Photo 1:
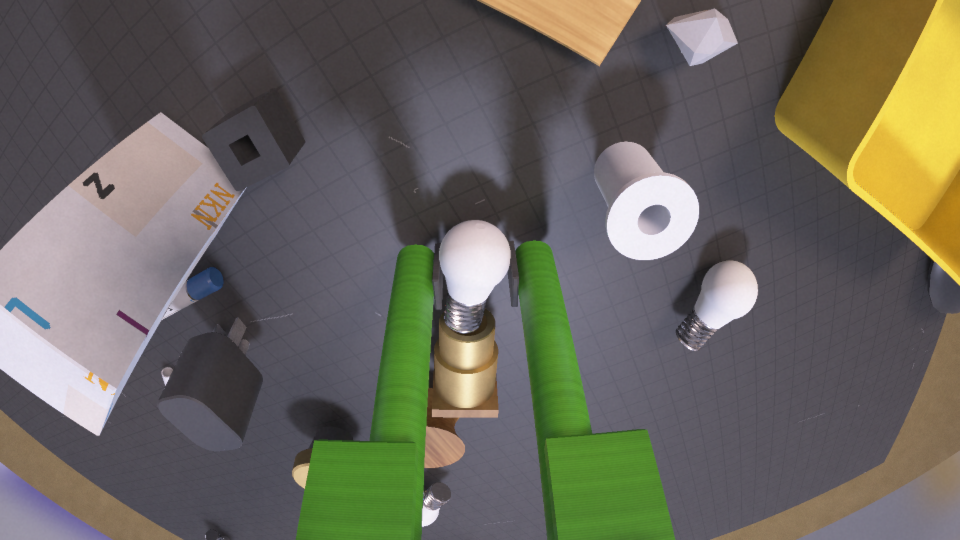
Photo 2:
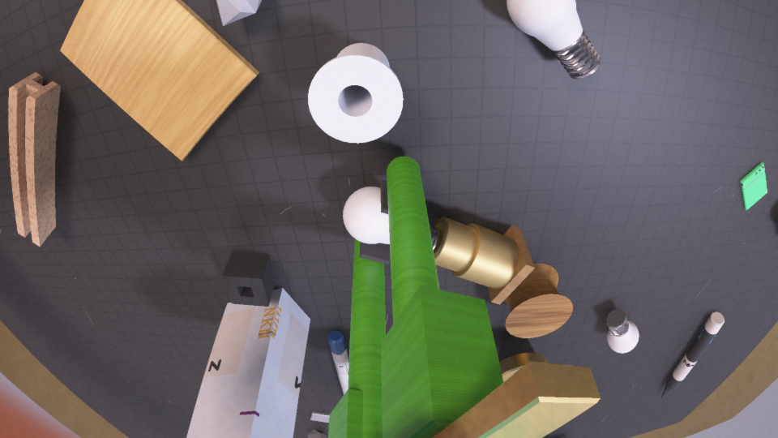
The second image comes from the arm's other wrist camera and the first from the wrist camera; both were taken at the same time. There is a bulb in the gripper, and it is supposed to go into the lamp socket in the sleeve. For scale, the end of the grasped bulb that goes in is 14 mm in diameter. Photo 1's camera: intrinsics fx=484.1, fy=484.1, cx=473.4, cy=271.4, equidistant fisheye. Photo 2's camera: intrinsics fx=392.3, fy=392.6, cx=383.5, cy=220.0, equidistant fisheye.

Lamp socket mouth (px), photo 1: (467, 321)
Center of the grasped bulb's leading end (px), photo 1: (462, 320)
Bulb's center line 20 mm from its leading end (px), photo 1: (470, 277)
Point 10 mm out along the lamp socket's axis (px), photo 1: (468, 301)
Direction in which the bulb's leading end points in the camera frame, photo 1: [-0.15, 0.78, 0.61]
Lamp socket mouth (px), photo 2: (435, 239)
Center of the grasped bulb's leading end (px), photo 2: (429, 242)
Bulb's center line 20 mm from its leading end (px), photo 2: (390, 224)
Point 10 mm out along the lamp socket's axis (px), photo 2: (414, 231)
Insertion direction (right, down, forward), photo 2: [0.91, 0.33, 0.25]
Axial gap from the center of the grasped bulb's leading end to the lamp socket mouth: 1.9 mm
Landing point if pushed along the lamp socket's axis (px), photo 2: (433, 243)
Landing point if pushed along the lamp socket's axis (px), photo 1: (462, 324)
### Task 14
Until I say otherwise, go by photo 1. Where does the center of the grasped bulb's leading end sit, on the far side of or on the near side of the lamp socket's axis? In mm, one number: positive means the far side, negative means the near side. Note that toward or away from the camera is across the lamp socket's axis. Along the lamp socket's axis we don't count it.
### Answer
-1.4
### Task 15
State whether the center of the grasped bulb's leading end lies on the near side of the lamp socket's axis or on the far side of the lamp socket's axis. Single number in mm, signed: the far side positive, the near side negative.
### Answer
-1.4
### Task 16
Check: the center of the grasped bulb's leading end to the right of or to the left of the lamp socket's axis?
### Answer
Left
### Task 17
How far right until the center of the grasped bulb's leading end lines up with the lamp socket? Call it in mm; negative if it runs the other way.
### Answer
1.7
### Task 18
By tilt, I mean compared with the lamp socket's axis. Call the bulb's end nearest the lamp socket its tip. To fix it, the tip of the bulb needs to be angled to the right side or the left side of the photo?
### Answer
It needs to be angled to the right side.
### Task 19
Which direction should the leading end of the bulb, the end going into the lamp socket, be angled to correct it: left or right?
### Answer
right
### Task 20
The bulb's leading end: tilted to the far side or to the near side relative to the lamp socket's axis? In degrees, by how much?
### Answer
0 deg
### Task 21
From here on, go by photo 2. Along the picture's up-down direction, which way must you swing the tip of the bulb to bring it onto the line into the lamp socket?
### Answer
Upward
